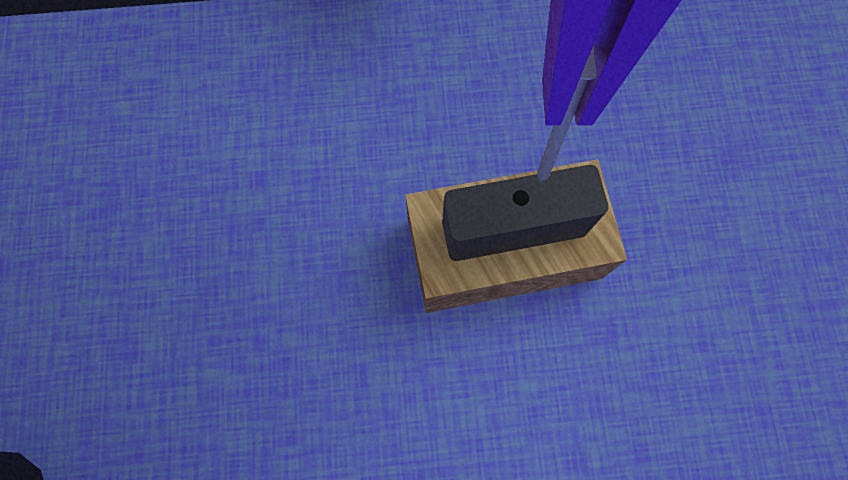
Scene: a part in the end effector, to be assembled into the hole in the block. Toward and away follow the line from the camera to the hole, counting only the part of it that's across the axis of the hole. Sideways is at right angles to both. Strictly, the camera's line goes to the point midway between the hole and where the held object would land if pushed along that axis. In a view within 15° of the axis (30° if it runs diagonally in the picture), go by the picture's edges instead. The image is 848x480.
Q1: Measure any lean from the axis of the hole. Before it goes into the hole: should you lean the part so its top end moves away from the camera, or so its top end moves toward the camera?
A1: toward
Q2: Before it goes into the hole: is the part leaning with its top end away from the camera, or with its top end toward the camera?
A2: away
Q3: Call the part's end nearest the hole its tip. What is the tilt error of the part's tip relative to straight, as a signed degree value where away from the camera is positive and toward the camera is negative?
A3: -5°
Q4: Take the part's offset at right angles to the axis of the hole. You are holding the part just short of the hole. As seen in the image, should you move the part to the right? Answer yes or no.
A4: No
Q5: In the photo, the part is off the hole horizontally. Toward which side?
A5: The right side
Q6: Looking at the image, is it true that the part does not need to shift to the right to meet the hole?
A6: Yes
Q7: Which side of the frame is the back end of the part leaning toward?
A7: Left
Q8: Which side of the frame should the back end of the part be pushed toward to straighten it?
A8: Right
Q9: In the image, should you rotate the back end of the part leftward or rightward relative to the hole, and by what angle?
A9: Rightward, 2°
